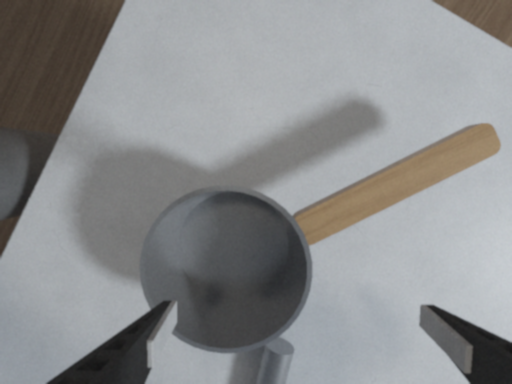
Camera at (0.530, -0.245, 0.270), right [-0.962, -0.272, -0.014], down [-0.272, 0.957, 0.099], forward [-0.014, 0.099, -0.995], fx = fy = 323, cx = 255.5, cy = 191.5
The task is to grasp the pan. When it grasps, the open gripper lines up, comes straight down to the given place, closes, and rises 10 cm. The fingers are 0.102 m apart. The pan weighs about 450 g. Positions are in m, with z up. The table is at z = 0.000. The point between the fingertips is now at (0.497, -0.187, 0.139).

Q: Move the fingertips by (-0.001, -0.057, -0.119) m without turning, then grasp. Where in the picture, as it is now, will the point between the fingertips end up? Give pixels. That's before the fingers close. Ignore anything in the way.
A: (302, 172)

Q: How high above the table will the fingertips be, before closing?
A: 0.020 m

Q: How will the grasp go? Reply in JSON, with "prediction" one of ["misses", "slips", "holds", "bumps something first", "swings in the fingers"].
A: {"prediction": "bumps something first"}

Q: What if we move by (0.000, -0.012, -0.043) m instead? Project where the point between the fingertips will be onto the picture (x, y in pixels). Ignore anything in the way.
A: (294, 256)

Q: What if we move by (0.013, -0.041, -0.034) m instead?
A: (288, 201)

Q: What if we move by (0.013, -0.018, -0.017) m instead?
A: (277, 252)

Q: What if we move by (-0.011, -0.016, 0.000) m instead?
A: (334, 285)

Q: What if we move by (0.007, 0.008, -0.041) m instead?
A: (272, 288)

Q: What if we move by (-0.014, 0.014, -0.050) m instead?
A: (304, 301)

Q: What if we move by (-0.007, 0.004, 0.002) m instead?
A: (311, 327)
